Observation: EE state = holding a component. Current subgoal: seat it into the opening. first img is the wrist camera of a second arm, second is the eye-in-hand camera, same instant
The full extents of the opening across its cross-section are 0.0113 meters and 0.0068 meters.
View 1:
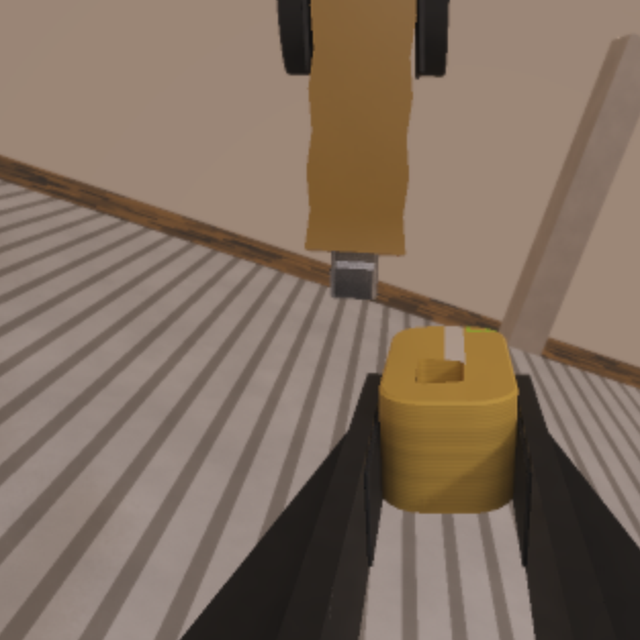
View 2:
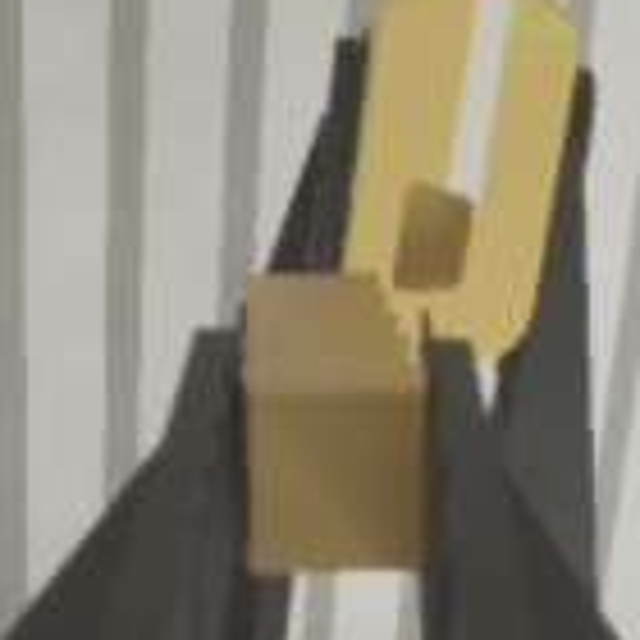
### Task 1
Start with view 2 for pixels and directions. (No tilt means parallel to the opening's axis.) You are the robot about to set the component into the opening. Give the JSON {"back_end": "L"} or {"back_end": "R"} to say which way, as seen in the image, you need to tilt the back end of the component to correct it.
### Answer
{"back_end": "L"}
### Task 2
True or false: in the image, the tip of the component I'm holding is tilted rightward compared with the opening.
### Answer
False
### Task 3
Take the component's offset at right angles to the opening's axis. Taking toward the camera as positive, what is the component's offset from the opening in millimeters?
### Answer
-4.6 mm
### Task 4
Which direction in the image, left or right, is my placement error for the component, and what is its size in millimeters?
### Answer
Left, 11.9 mm
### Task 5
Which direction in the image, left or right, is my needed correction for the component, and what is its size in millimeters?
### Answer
Right, 11.9 mm
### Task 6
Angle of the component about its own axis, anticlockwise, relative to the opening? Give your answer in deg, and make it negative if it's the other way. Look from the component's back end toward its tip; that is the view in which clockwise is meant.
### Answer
7.0
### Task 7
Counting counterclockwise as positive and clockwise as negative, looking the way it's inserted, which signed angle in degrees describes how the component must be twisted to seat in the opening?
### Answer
-7.0°
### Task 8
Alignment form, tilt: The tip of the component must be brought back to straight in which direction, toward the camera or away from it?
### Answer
The tip must be brought back 10.3° toward the camera.
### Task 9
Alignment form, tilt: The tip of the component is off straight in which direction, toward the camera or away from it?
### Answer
The tip is off straight by 10.3° away from the camera.
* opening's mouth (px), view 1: (440, 370)
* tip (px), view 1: (353, 297)
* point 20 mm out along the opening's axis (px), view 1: (440, 228)
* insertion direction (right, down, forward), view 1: [-0.01, 0.94, 0.34]
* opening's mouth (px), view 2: (433, 240)
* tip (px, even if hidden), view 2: (307, 333)
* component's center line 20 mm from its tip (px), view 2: (317, 385)
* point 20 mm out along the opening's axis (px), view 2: (442, 317)
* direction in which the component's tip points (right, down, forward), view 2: [-0.06, -0.23, 0.97]
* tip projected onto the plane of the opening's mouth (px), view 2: (310, 287)
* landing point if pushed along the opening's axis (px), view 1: (357, 384)
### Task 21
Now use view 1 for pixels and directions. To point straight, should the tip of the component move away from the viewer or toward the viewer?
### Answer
away
